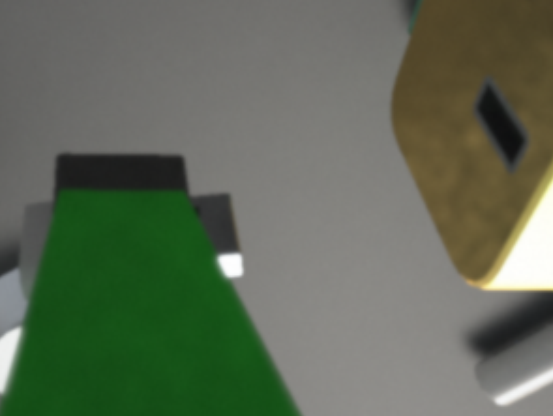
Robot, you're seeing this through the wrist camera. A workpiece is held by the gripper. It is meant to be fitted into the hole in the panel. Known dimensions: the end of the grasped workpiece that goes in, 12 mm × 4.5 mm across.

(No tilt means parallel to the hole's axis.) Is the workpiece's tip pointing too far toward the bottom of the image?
No
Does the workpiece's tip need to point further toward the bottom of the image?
Yes
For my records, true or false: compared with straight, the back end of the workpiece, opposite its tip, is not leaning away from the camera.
False
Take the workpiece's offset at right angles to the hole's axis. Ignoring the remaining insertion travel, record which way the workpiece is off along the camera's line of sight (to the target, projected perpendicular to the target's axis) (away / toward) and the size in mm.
Away, 6.7 mm
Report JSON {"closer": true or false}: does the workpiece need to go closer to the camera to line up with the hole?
{"closer": true}
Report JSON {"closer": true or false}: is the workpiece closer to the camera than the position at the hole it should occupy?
{"closer": false}
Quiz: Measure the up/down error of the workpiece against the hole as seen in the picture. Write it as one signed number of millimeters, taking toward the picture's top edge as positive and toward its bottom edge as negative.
-15.6 mm
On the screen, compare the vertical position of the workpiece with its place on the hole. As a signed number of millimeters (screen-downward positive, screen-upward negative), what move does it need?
-15.6 mm
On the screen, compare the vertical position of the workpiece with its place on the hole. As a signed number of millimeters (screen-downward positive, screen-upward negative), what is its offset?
+15.6 mm
